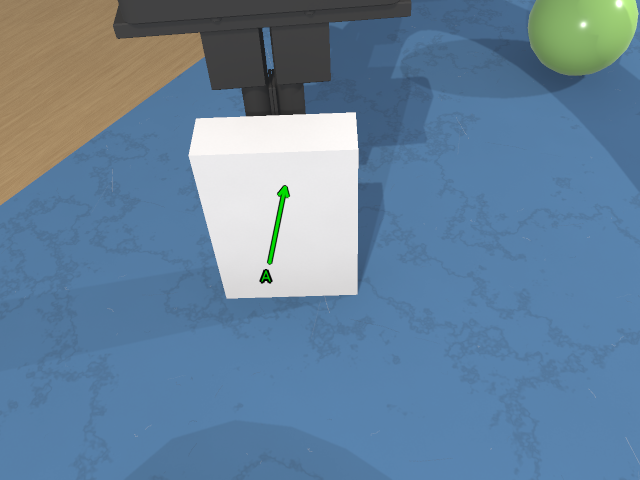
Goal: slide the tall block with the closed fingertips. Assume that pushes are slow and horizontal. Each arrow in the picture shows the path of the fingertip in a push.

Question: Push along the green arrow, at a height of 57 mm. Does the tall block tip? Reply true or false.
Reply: true

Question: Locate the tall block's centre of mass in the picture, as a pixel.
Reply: (284, 215)
